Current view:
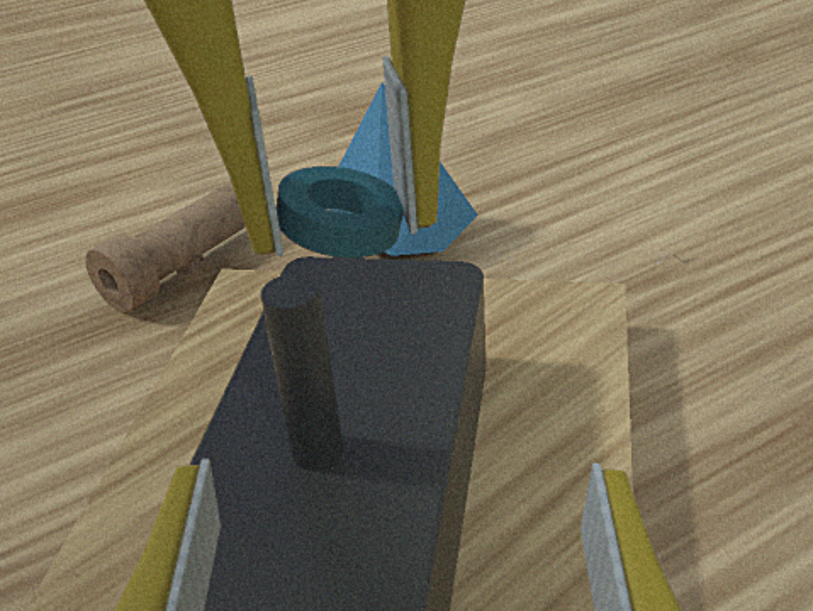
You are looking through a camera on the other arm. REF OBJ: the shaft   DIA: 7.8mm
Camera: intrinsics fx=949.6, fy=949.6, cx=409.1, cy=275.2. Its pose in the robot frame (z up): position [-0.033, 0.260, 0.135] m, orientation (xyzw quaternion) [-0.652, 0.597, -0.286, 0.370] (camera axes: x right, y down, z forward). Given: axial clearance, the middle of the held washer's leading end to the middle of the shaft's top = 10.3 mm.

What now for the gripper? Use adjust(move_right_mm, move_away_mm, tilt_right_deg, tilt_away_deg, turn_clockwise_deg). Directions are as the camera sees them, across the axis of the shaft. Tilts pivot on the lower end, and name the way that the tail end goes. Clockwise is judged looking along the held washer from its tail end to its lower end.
adjust(-7.1, 2.7, -15, 1, 0)
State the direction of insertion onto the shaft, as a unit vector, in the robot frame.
[0.00, 0.00, -1.00]
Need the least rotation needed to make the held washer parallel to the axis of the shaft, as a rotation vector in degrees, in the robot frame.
[-14, -4, 0]
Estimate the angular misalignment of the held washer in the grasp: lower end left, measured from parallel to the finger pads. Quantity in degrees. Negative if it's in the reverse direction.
15
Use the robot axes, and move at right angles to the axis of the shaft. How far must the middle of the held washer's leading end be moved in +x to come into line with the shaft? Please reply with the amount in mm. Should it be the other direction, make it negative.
0.5
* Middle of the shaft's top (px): (290, 290)
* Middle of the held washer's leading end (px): (337, 225)
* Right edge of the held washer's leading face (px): (397, 230)
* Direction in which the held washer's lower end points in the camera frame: [-0.18, 0.83, 0.53]
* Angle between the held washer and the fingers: 15°
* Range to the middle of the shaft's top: 12.5 cm
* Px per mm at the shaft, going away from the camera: 4.3
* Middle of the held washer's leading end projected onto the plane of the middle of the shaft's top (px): (346, 293)
